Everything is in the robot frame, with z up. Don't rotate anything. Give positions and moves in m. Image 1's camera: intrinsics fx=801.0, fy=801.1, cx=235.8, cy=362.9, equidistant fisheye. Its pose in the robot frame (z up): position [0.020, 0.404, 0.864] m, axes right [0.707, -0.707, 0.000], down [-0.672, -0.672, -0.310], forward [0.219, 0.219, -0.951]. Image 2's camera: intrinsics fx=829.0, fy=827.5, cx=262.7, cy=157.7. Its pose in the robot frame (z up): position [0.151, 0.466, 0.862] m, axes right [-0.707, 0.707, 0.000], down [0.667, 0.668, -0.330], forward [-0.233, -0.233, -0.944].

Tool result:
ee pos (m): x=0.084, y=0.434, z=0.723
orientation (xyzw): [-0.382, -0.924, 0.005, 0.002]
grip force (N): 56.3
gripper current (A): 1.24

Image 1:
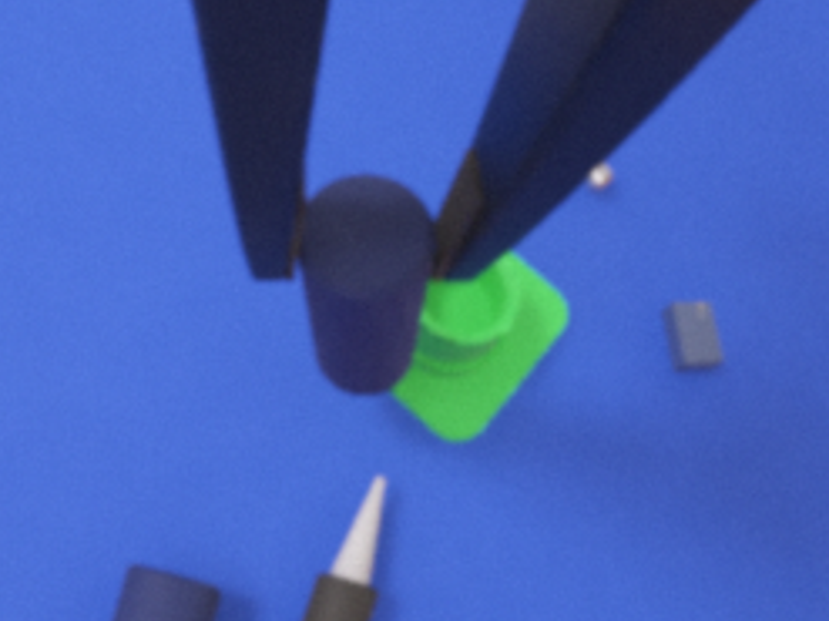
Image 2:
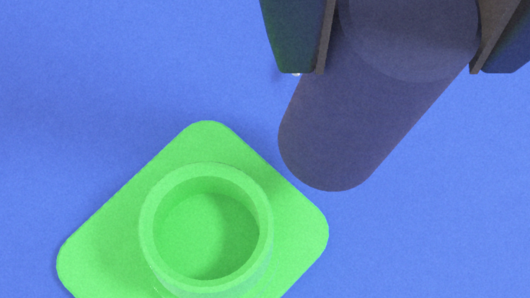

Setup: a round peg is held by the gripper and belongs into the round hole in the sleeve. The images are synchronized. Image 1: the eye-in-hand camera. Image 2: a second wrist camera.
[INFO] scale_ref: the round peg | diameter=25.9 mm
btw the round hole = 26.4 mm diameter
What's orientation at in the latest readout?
[-0.382, -0.924, 0.005, 0.002]

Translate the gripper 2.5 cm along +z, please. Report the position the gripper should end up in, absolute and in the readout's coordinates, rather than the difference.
x=0.084, y=0.434, z=0.748
